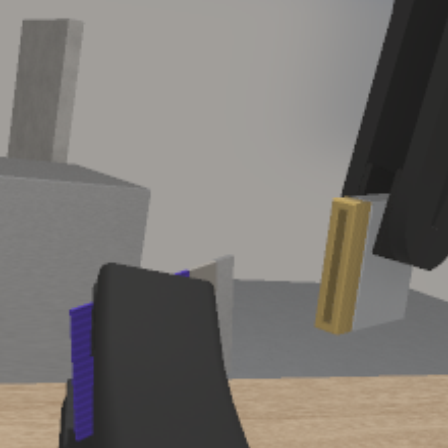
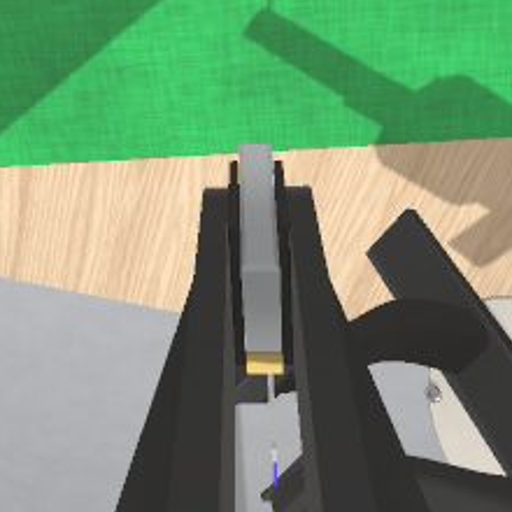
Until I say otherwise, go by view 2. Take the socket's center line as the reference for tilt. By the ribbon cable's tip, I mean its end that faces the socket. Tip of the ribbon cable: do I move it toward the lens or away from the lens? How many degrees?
Away from the lens, 8°
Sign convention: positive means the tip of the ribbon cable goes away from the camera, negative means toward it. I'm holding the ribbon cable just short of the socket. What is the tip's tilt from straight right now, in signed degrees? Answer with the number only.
-8
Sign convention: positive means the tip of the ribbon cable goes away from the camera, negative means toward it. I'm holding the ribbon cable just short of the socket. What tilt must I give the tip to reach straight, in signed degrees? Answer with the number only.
8
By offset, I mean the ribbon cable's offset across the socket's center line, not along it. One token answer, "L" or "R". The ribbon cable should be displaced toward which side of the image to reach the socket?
L
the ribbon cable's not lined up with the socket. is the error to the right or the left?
to the right
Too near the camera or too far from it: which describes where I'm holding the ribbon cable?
Too far from it.
